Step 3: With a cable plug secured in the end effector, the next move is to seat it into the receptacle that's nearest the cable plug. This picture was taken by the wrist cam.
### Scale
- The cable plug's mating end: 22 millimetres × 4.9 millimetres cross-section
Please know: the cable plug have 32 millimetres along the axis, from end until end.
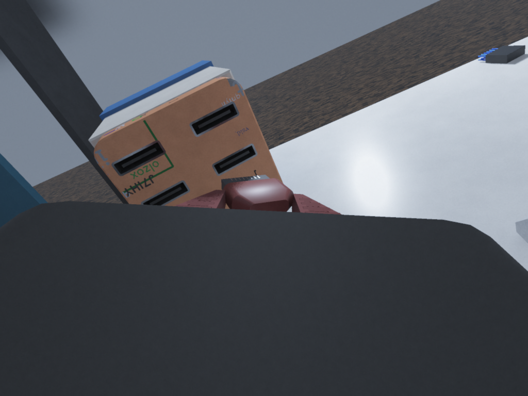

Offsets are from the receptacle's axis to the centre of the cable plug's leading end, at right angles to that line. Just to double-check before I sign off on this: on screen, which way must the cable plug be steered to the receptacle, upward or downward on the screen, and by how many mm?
Upward, 4.5 mm
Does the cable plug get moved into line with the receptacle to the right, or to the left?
right
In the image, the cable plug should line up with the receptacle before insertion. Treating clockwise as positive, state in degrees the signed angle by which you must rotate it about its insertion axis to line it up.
-26°
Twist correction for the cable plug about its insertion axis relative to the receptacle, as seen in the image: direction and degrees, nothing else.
counterclockwise 26°
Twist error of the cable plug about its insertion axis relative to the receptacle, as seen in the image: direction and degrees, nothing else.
clockwise 26°
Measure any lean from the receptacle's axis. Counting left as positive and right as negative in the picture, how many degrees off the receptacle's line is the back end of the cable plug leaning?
-3°
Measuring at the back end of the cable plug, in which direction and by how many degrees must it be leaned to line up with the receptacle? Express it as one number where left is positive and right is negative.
+3°
